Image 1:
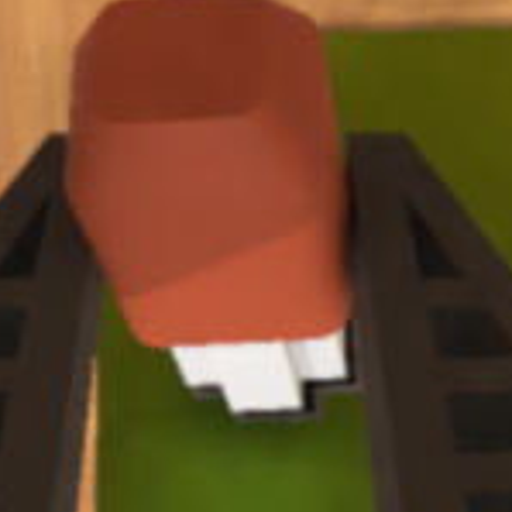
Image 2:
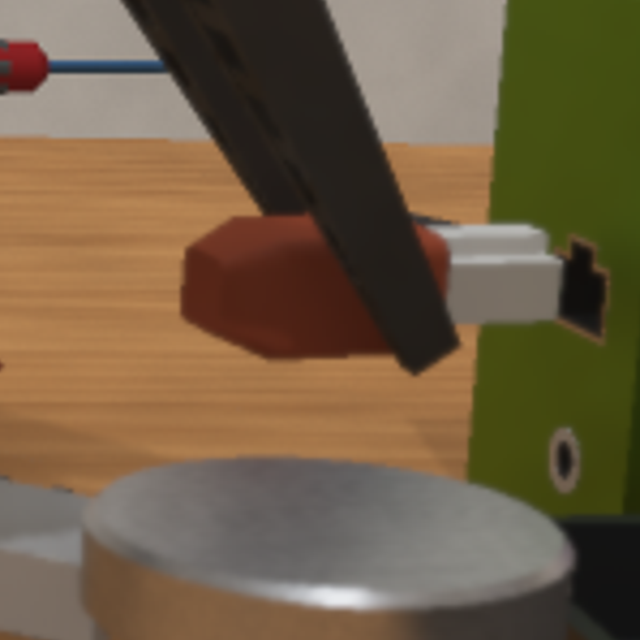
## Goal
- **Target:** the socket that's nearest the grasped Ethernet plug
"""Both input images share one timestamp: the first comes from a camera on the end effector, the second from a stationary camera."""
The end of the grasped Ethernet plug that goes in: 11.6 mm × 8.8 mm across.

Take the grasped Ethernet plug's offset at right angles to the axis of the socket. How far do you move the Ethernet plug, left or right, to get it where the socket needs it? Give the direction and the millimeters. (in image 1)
0.8 mm right
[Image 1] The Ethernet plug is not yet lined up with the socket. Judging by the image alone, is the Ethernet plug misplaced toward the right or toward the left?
Toward the left
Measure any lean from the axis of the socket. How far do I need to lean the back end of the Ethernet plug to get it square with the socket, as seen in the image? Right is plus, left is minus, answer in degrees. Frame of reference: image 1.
7°
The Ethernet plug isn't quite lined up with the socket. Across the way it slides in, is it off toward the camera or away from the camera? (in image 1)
toward
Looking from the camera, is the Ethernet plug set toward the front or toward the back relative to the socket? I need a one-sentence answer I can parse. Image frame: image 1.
It is set toward the front.
